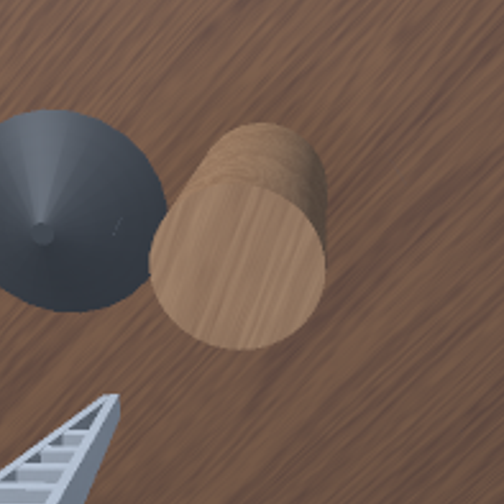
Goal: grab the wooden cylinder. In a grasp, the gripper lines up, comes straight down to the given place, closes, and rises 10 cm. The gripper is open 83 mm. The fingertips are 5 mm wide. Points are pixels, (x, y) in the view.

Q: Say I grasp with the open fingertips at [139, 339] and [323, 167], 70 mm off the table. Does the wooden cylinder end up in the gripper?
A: Yes.
